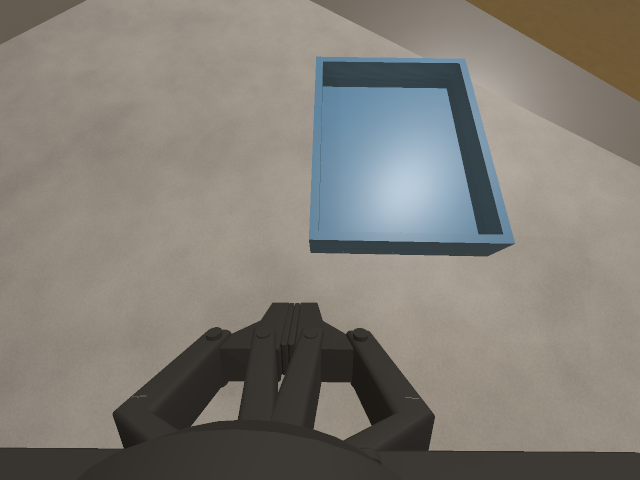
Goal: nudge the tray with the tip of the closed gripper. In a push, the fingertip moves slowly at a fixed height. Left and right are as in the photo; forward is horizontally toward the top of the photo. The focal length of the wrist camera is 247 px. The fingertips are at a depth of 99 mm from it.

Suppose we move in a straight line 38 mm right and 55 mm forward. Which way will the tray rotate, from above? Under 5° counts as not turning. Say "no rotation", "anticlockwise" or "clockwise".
no rotation

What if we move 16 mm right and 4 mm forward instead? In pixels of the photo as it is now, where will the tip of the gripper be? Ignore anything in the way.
[335, 306]

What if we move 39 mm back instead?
[291, 436]
